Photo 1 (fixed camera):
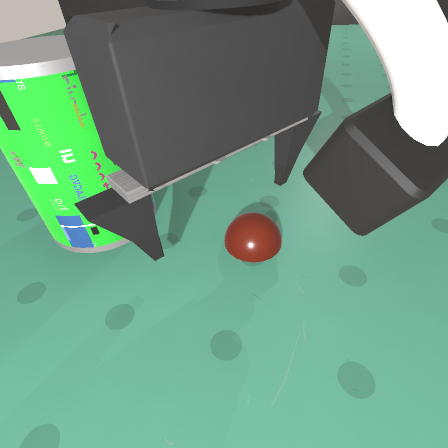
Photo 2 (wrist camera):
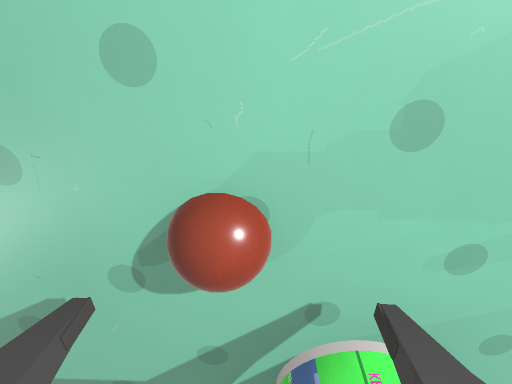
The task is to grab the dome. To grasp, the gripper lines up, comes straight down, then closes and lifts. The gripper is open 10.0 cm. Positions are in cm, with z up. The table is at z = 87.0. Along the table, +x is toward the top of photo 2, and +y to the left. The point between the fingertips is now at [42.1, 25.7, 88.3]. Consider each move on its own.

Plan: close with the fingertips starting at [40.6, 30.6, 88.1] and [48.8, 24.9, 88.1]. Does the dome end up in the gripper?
No

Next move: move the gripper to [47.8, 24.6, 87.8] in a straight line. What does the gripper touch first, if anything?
Nothing

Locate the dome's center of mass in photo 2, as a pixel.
[217, 250]

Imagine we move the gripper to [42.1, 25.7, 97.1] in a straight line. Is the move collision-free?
Yes.

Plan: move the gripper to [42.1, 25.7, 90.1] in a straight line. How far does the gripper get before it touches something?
All the way
